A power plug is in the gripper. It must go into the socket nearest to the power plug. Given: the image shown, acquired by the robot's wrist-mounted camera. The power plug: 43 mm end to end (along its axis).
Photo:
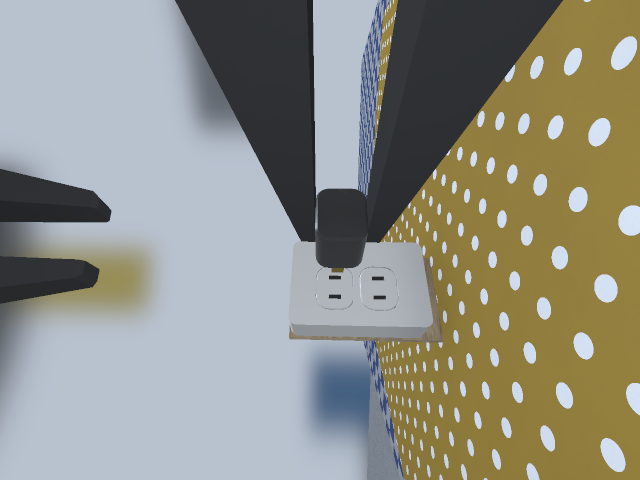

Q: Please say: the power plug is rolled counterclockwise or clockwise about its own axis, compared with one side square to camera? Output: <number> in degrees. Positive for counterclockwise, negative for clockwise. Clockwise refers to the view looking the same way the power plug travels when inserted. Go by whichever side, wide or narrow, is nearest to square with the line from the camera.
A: 5
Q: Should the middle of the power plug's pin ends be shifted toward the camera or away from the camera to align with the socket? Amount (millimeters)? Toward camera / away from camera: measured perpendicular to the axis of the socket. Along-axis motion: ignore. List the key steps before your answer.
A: Tip at (337, 260), socket at (334, 286)
Gap along the axis ≈ 33.8 mm
Pushed straight in, it lands at (334, 287)
Its miss has a component of 0.2 px toward the camera
Scale that way ≈ 1.49 px/mm
Offset = 0.2 / 1.49 = 0.1 mm
Answer: 0.1 mm away
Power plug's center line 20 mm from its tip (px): (339, 240)
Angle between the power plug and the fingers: 0°
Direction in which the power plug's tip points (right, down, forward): [0.01, 0.53, 0.85]
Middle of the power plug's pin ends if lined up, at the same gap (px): (337, 260)
